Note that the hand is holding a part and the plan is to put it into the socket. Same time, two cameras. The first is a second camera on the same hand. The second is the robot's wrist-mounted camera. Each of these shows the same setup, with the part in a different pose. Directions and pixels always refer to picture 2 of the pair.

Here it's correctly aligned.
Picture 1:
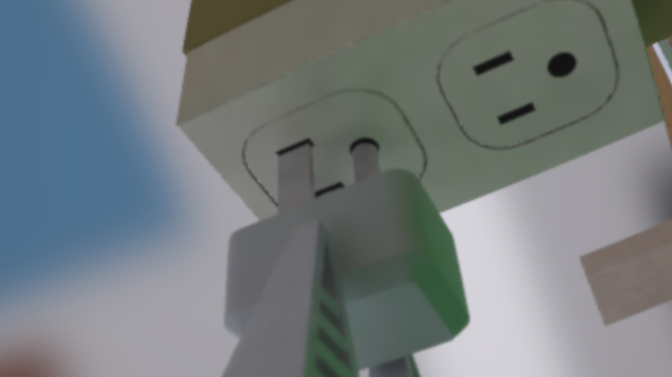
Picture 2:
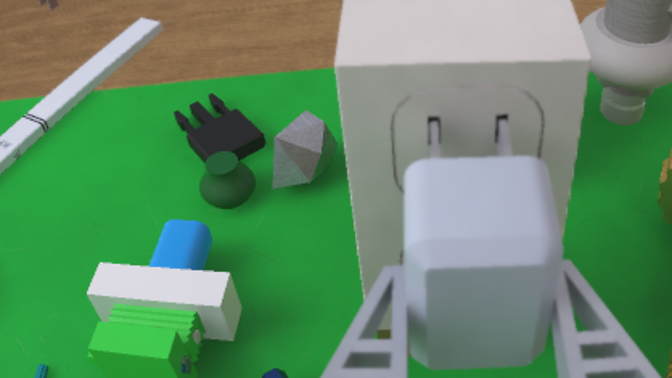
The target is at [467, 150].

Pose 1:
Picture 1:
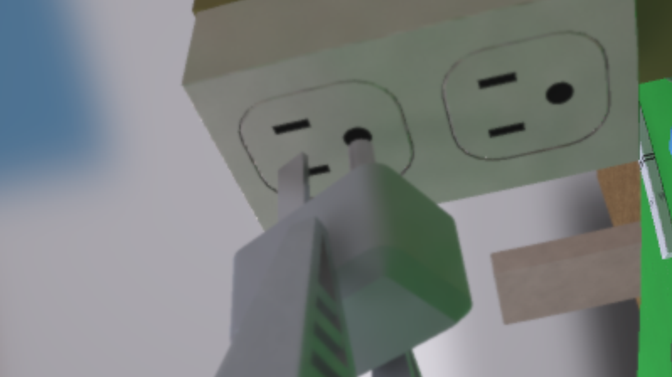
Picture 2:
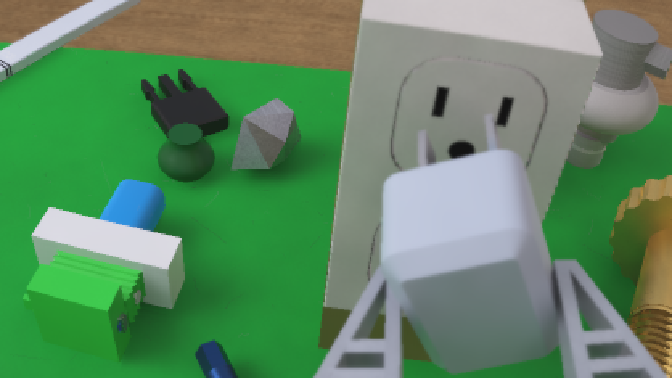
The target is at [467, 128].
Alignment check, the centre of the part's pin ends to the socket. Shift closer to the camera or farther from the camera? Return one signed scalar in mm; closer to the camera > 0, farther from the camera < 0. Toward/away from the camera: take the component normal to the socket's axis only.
+1.6
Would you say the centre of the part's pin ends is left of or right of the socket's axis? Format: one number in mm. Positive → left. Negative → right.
+0.5

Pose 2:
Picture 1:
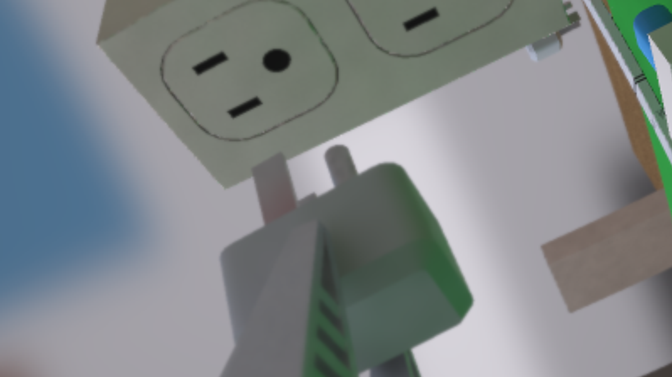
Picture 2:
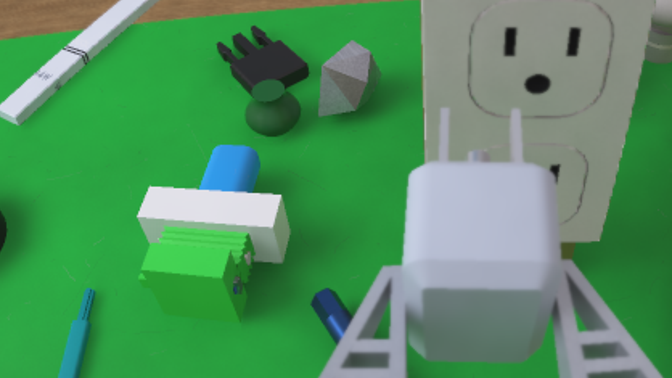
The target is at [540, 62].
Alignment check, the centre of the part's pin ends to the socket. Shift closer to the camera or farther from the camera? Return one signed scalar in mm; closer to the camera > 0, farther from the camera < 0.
+1.8
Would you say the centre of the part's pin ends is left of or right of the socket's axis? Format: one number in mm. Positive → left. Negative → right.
+13.5

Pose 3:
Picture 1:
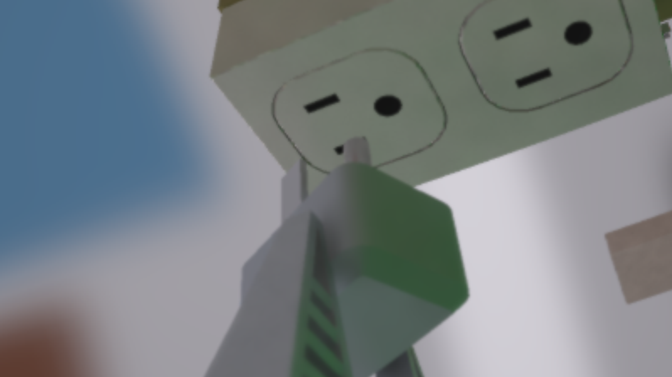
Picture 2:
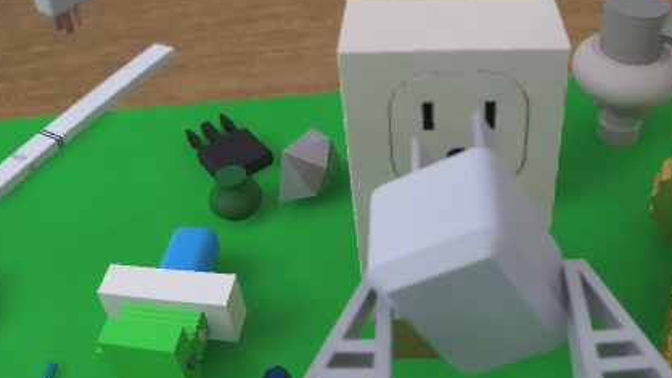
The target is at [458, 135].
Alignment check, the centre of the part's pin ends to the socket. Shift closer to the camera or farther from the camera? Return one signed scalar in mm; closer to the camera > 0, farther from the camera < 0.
-4.7
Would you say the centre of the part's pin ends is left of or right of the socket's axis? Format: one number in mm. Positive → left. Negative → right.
-0.9

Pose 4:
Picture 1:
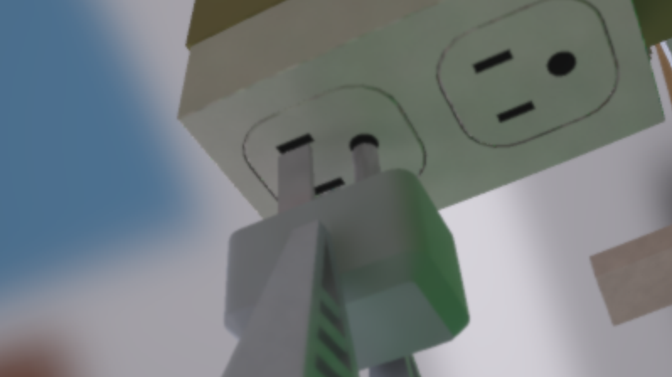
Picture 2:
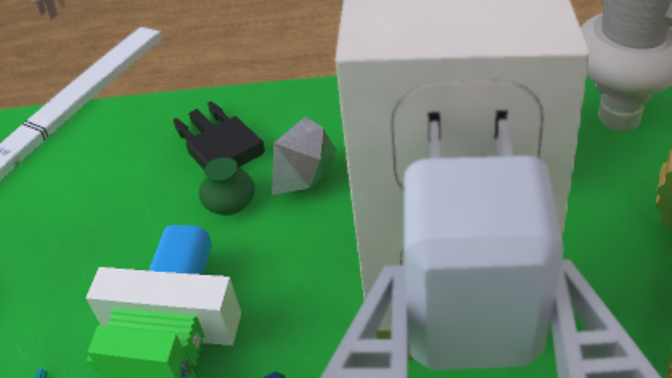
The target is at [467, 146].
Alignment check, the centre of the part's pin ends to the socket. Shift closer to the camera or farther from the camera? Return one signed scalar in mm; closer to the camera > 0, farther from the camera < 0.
0.0
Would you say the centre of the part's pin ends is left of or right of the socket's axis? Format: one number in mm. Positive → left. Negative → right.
+0.1

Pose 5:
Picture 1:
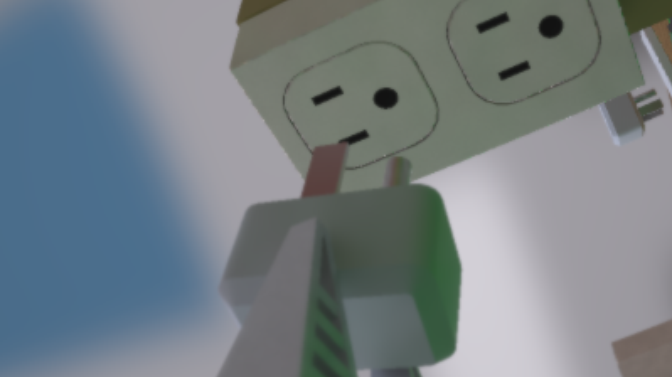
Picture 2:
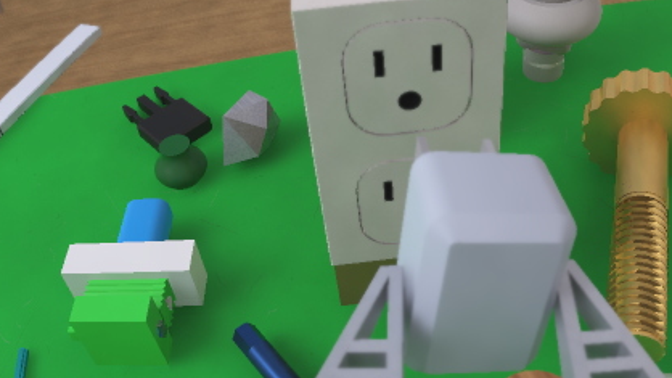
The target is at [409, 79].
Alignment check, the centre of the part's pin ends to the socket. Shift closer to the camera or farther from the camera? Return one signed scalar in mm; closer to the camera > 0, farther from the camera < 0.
+3.2
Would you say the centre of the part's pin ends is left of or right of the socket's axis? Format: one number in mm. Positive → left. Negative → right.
-3.3
